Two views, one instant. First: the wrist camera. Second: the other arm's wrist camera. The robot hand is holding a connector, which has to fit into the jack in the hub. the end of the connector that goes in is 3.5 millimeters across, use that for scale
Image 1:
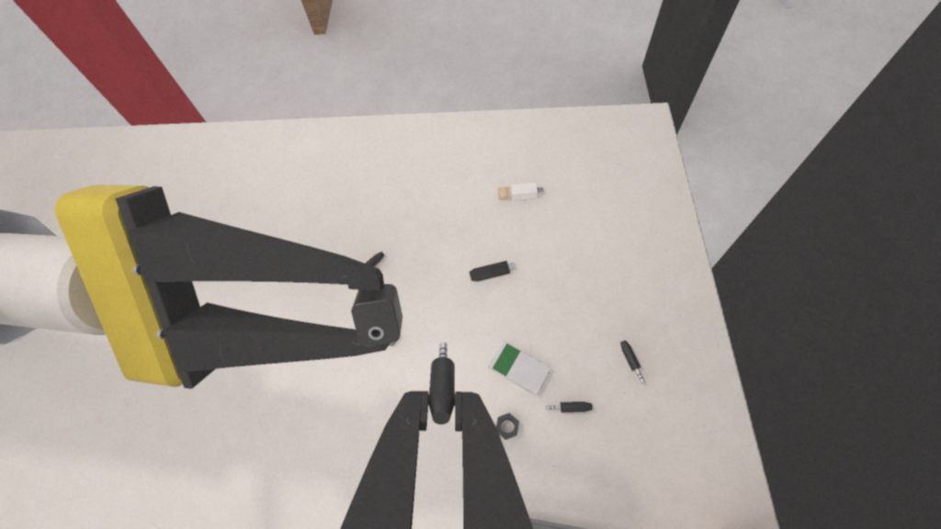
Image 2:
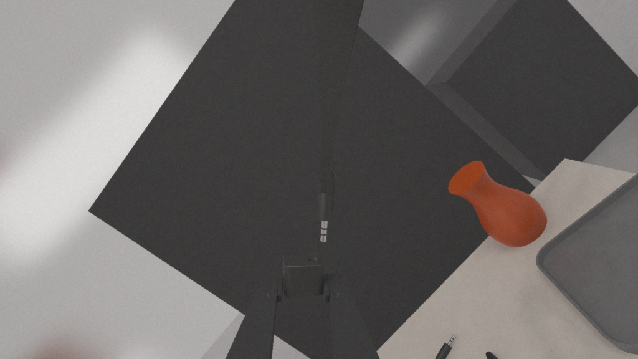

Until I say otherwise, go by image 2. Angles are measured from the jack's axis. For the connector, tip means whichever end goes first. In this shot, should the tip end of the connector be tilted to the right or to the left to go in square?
It should be tilted to the right.
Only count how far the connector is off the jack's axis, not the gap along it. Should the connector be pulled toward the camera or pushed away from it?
pulled
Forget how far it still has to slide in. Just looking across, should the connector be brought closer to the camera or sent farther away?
closer
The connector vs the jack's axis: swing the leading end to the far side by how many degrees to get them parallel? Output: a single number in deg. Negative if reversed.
-2
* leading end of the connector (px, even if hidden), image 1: [443, 344]
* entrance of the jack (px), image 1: [375, 333]
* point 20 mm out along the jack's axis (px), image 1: [369, 360]
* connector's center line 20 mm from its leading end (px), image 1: [442, 376]
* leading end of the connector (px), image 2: [323, 241]
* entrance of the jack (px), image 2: [311, 259]
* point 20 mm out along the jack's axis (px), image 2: [310, 221]
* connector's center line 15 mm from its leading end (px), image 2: [325, 217]
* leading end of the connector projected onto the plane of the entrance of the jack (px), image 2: [323, 241]
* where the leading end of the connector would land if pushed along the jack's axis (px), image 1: [443, 344]
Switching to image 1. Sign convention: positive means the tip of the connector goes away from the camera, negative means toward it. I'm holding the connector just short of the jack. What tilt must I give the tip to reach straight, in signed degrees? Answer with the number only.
5
